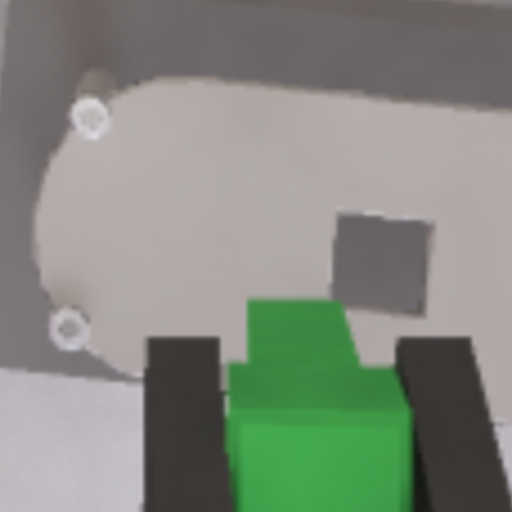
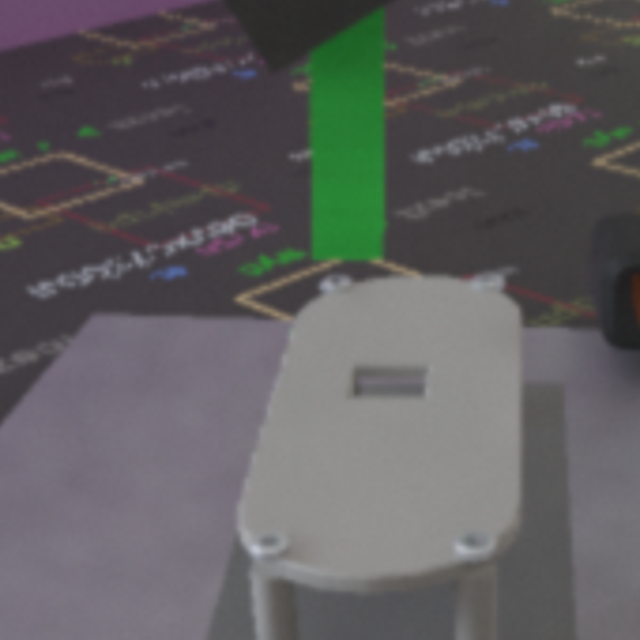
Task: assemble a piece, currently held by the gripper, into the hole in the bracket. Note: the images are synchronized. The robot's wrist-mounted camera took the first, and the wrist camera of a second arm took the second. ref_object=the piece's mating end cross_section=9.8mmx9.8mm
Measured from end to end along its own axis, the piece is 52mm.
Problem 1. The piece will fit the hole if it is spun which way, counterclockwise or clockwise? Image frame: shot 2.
clockwise
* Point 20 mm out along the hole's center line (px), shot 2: x=383, y=247
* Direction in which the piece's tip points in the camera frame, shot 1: [0.07, 0.07, 0.99]
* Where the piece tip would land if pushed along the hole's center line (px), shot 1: x=282, y=307
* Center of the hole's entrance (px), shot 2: x=389, y=380
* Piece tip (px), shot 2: x=347, y=247
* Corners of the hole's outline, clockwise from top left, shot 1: x=338, y=212, x=432, y=222, x=423, y=316, x=329, y=305
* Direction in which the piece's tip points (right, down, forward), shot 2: [-0.01, 0.89, 0.45]
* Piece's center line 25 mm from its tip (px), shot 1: x=304, y=410
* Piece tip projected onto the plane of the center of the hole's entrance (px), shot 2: x=354, y=350
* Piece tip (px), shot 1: x=293, y=346

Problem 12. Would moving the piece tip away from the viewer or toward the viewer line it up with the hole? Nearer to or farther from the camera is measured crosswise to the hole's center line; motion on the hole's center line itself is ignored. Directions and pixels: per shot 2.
Toward

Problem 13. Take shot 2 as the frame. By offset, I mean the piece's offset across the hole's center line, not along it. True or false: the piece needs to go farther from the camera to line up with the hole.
False
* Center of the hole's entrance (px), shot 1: x=380, y=264
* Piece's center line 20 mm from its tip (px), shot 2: x=346, y=108

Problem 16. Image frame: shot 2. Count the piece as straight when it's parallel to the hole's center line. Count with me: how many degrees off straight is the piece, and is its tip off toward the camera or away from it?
2.3 degrees, toward the camera.

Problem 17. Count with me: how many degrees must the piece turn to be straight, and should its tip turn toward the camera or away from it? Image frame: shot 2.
2.3 degrees, away from the camera.

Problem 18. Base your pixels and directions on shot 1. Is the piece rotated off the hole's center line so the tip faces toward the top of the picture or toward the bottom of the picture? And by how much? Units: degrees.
2.9° down

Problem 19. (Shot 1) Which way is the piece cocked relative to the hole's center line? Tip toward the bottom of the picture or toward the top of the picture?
Down
